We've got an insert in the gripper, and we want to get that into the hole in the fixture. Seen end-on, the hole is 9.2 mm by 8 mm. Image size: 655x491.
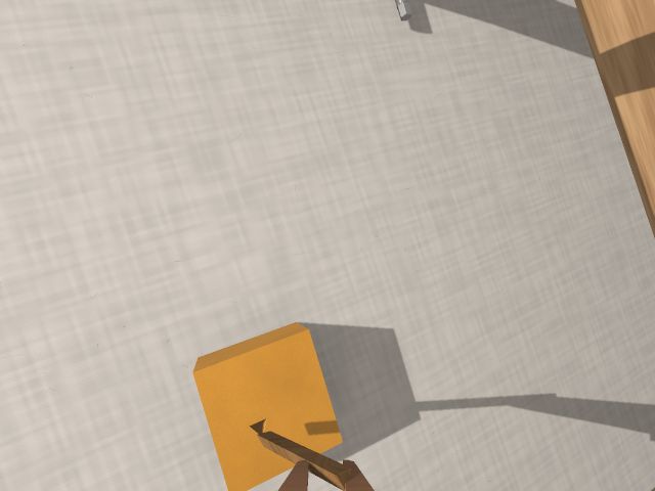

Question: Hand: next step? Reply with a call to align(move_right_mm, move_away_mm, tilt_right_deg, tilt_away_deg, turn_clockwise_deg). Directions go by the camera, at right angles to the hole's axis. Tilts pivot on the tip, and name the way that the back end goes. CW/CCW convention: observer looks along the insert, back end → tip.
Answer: align(-0.7, -0.2, -21, 2, -17)
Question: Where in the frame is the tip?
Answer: x=263, y=437
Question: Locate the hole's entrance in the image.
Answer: x=259, y=427
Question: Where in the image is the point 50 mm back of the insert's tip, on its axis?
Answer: x=322, y=467
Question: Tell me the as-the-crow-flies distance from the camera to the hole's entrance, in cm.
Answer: 20.9 cm
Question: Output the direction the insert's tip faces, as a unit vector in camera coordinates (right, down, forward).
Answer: [-0.61, 0.20, 0.77]
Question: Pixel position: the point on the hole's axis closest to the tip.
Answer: x=262, y=437
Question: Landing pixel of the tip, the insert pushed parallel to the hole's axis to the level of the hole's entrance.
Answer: x=260, y=427
